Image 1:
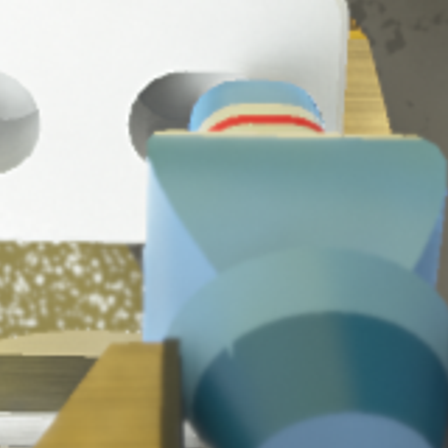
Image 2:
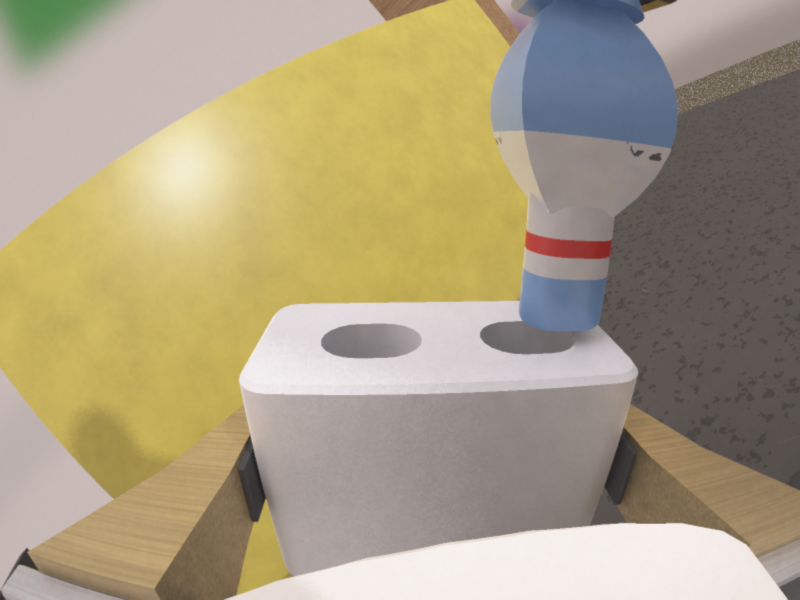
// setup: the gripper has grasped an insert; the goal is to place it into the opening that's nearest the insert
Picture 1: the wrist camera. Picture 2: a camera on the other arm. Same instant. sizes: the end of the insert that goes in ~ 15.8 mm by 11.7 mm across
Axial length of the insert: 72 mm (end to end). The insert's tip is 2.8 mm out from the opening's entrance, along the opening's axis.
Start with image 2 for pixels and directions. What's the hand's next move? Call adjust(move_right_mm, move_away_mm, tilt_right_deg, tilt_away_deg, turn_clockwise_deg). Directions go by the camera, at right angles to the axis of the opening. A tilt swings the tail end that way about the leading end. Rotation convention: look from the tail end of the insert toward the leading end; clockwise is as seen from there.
adjust(-5.4, -3.3, 0, -1, -1)
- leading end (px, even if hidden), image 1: [255, 125]
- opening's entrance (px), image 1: [202, 125]
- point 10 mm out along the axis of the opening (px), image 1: [204, 155]
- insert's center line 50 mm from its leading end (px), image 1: [304, 325]
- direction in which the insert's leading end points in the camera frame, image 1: [-0.04, -0.28, 0.96]
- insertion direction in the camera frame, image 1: [-0.02, -0.29, 0.96]
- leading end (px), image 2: [559, 319]
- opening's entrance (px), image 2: [527, 336]
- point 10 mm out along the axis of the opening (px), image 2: [533, 284]
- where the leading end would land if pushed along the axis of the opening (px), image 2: [557, 332]
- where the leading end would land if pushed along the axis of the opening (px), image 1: [253, 117]
